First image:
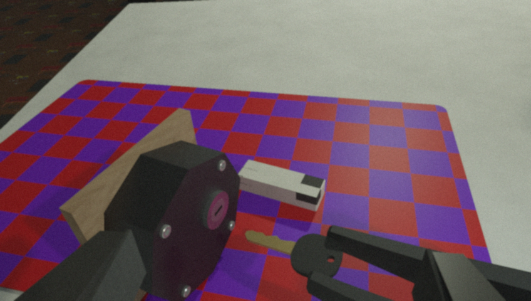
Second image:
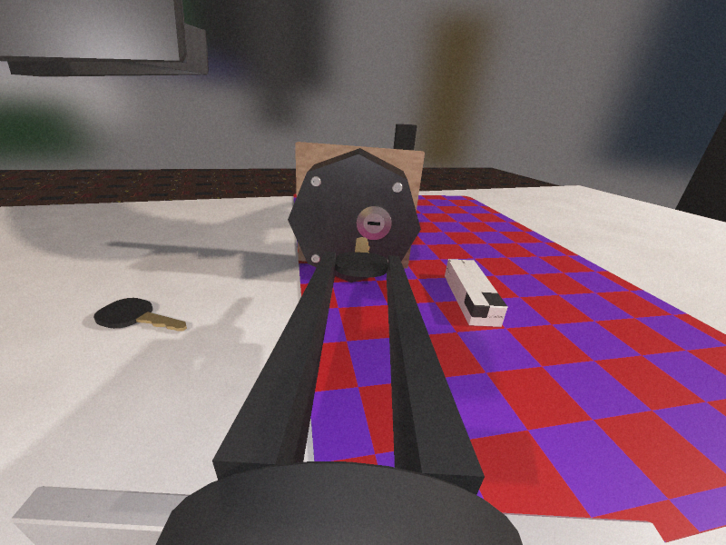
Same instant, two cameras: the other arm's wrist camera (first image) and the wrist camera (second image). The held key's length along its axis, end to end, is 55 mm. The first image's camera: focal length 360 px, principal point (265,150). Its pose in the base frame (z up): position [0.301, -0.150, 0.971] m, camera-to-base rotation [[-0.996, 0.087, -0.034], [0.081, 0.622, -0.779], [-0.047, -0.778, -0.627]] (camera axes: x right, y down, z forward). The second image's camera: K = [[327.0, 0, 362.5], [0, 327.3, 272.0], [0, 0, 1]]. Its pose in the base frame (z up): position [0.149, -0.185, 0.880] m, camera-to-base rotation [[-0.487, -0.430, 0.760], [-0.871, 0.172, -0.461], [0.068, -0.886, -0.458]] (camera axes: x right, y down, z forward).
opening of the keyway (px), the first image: (218,210)
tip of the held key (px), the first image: (246,233)
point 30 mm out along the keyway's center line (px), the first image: (263,226)
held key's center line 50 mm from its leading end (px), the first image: (331,260)
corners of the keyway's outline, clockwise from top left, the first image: (221,204), (222,207), (214,216), (214,214)
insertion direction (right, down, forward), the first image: [-0.90, -0.24, 0.37]
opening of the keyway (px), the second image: (373,223)
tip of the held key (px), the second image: (363,238)
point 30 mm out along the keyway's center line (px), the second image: (374,240)
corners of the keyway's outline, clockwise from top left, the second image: (367,221), (380,222), (380,225), (367,224)
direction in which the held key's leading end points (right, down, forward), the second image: [0.02, -0.39, 0.92]
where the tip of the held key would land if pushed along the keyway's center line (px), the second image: (363,226)
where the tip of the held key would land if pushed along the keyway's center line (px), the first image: (213,221)
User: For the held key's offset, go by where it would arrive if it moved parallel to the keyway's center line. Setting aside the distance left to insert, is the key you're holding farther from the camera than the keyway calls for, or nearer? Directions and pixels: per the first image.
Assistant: Nearer
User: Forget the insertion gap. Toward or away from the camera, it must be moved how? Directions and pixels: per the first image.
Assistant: Away from the camera
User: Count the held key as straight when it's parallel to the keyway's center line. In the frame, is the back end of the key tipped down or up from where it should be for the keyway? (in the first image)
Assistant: up
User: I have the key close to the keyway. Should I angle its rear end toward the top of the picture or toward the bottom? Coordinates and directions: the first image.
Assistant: Bottom
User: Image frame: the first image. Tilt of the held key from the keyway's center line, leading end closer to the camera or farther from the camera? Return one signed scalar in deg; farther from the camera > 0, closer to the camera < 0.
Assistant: +4
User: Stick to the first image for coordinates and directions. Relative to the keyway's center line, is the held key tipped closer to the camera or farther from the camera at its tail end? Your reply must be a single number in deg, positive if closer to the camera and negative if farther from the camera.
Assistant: +4
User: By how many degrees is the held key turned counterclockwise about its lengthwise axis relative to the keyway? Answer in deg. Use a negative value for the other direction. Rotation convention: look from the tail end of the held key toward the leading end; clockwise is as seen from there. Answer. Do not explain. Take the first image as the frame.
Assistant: +1
